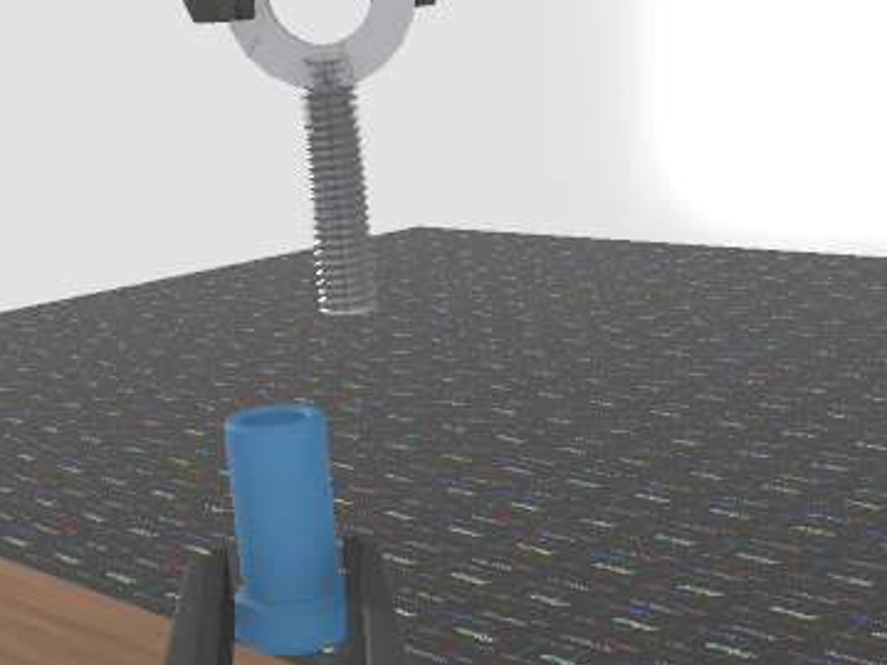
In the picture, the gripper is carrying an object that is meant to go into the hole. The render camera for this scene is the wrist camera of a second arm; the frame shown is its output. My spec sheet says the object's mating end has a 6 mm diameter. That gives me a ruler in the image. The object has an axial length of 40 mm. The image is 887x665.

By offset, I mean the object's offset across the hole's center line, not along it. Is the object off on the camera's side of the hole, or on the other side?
the other side
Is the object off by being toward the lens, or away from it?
Away from the lens, 2.2 mm.
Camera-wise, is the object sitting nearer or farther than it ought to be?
farther
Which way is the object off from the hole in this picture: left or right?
right
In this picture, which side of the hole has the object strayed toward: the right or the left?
It has strayed toward the right.
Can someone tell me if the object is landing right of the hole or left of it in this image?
It's landing right of it.
